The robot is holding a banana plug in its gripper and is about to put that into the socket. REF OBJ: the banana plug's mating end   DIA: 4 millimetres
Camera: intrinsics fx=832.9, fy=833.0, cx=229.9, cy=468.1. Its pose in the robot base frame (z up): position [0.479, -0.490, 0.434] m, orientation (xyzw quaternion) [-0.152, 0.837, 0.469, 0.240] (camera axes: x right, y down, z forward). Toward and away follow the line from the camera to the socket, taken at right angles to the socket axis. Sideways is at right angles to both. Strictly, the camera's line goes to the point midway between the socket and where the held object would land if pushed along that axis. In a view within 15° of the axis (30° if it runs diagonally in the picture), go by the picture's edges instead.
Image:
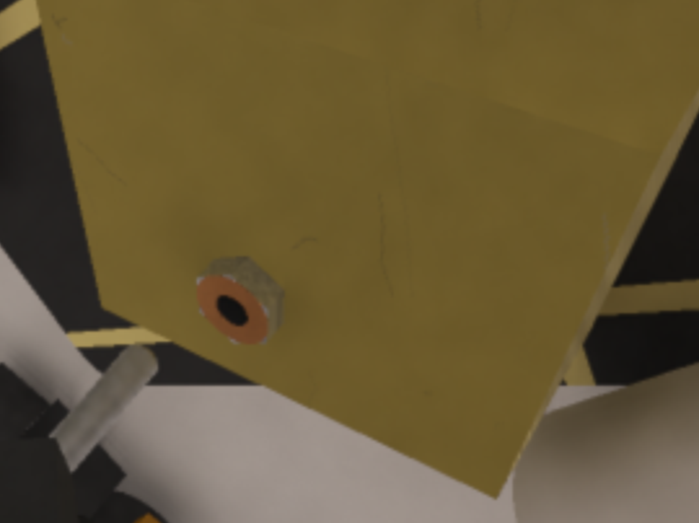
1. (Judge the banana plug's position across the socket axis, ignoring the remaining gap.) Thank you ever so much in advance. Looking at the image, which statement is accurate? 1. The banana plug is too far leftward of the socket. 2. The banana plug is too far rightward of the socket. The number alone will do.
1
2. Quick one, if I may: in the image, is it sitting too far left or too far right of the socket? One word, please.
left
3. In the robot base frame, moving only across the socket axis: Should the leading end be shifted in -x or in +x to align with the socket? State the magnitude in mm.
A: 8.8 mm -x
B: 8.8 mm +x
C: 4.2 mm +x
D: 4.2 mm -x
D
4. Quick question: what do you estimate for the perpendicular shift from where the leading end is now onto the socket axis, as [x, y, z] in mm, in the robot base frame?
[-4.2, 0.0, 0.0]
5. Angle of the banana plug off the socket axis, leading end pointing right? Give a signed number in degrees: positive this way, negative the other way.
-1.5
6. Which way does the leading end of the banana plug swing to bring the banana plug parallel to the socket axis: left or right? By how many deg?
1.5° right
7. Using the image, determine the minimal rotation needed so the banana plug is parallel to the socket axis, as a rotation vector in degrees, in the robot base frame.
[2, 1, 0]
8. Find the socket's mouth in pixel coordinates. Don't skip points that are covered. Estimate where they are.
(232,310)
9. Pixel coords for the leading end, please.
(145,354)
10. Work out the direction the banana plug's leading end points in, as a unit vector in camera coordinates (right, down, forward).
[0.53, -0.73, 0.42]
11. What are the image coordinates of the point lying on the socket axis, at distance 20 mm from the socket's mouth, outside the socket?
(123,436)
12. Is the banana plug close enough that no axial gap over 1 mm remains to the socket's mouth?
no
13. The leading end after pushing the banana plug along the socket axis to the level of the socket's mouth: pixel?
(200,294)
